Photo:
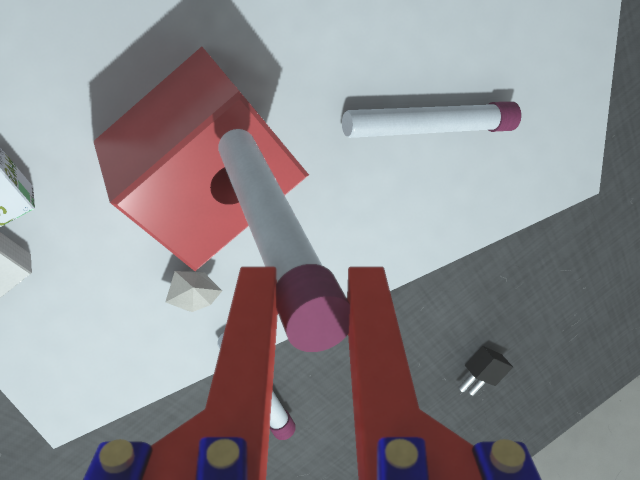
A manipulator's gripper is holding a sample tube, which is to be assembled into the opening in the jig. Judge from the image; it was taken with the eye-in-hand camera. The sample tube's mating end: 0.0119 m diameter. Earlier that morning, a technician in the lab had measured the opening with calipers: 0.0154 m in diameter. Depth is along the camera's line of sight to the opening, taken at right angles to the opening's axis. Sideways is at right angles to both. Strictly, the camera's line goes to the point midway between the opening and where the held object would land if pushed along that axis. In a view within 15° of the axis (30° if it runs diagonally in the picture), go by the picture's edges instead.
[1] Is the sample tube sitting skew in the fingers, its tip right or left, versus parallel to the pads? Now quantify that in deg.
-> Left, 17°

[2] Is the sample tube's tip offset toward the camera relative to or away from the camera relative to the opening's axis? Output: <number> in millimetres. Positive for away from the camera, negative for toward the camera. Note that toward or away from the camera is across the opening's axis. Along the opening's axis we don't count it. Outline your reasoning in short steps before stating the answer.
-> Tip at (236, 145), opening at (232, 185)
Gap along the axis ≈ 6.8 mm
Pushed straight in, it lands at (230, 136)
Its miss has a component of 41.8 px toward the camera
Scale that way ≈ 2.6 px/mm
Offset = 41.8 / 2.6 = 16.1 mm
=> -16.1

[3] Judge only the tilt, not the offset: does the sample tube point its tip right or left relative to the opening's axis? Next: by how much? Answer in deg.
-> Right, 4°

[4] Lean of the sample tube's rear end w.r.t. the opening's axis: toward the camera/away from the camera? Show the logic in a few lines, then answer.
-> If it were straight, the sample tube would be seen about 30° from end-on
It's seen about 26° from end-on
Its rear end leans 30 - 26 = 4° toward the camera, so its tip points away from the camera
=> Toward

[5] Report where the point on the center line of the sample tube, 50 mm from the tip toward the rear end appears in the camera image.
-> (273, 224)

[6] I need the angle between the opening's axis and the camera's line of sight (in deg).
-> 33°

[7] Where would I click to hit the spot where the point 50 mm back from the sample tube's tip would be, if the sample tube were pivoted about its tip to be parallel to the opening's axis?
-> (292, 227)
